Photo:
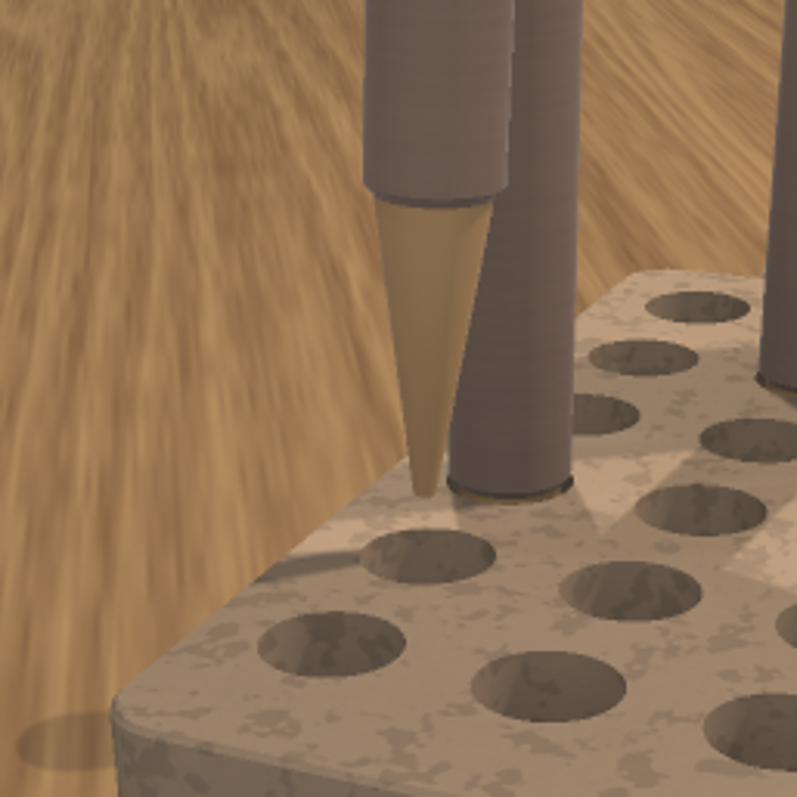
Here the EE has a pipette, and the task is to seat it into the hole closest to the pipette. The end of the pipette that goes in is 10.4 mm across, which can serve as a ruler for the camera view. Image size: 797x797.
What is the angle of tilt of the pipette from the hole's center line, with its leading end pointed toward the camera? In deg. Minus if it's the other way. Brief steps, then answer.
If it were straight, the pipette would be seen about 68° from end-on
It's seen about 70° from end-on
Its rear end leans 70 - 68 = 2° away from the camera, so its leading end points toward the camera
So: 2
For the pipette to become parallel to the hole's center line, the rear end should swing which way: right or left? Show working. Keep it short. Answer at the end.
Leading end at (424, 493)
30 mm back along its center line: (434, 155)
If it were straight, that would be at (420, 158)
The difference has a component of 15.0 px right
At about 11.87 px/mm, that's 15.0 / 11.87 = 1.3 mm
Its rear end leans asin(1.3 / 30) = 2° that way, so its leading end points left
So: Left
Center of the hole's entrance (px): (427, 555)
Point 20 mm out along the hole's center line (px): (424, 345)
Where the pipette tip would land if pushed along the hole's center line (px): (425, 552)
